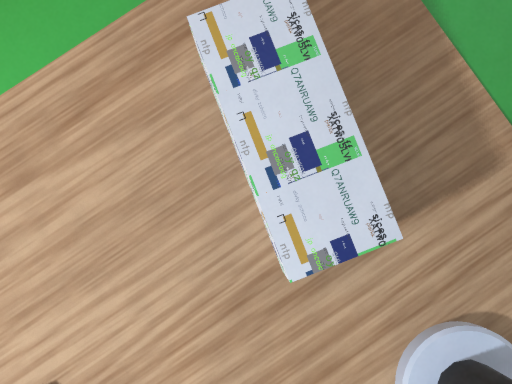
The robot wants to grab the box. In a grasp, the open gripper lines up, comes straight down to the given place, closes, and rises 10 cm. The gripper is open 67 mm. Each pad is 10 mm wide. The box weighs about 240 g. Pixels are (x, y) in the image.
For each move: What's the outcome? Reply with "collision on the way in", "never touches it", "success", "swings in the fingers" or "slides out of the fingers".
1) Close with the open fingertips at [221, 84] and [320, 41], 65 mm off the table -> collision on the way in
